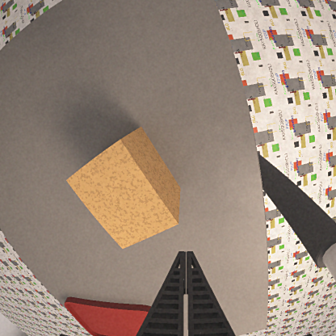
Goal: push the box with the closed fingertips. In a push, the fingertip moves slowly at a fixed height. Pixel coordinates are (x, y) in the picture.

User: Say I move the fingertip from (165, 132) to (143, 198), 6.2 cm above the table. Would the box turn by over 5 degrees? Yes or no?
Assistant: Yes
